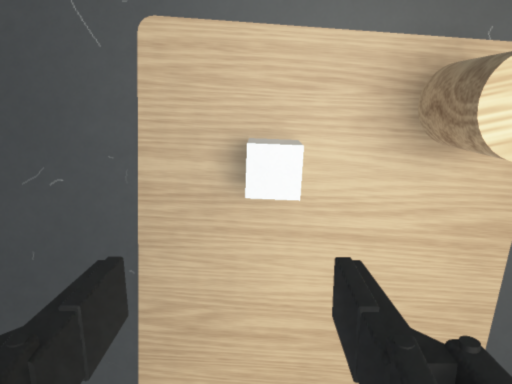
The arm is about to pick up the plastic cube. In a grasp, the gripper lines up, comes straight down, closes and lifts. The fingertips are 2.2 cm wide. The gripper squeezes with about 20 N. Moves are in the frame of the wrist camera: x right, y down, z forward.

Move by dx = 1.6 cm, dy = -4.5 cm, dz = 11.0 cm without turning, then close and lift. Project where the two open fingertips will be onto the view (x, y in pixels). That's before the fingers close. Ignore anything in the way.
(207, 178) and (323, 178)

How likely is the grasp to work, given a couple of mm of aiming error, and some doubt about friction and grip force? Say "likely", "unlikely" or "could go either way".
likely

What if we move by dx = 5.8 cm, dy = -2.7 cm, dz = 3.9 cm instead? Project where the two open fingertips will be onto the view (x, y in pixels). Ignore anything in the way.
(273, 209) and (436, 209)

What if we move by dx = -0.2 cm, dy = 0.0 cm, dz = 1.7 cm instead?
(135, 276) and (320, 277)

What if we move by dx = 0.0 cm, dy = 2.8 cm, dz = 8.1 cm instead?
(173, 299) and (305, 299)

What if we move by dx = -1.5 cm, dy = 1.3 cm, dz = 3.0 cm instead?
(115, 297) and (285, 298)

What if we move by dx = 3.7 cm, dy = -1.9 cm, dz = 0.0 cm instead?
(225, 238) and (432, 238)

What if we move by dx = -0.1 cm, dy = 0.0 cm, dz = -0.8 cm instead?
(117, 292) and (336, 293)

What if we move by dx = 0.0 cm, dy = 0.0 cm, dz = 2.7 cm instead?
(146, 271) and (320, 272)

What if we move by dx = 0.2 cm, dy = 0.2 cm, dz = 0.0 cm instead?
(130, 292) and (336, 293)
